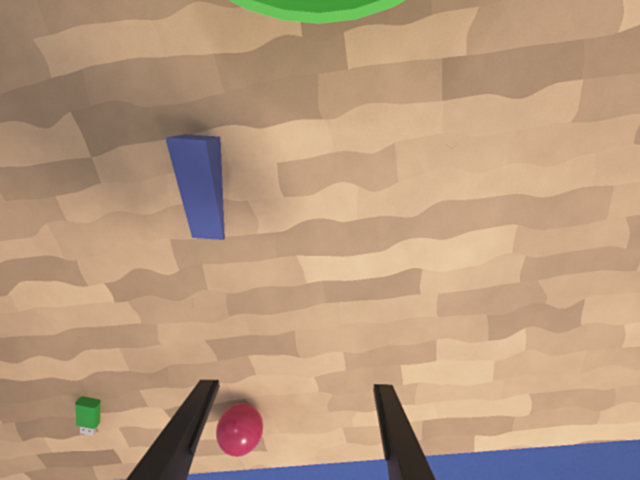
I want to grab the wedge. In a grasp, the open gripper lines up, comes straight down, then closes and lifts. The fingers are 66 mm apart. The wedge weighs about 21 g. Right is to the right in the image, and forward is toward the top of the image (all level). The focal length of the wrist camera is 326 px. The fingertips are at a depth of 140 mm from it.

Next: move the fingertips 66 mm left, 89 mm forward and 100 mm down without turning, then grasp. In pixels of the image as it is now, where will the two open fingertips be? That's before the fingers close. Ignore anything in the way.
[146, 144] and [252, 146]

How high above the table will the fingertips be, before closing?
6 mm

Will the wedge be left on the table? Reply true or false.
false

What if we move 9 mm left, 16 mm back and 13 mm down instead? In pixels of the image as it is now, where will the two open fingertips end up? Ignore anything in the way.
[214, 387] and [350, 391]

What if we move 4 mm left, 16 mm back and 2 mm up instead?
[212, 412] and [361, 416]

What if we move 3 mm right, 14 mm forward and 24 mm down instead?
[237, 322] and [374, 326]

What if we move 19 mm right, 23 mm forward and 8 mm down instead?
[264, 327] and [419, 331]

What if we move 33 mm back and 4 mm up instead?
[225, 445] and [370, 449]

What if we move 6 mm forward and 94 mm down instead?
[259, 270] and [355, 273]

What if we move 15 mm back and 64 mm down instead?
[253, 321] and [358, 323]

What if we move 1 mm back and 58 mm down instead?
[249, 308] and [359, 311]
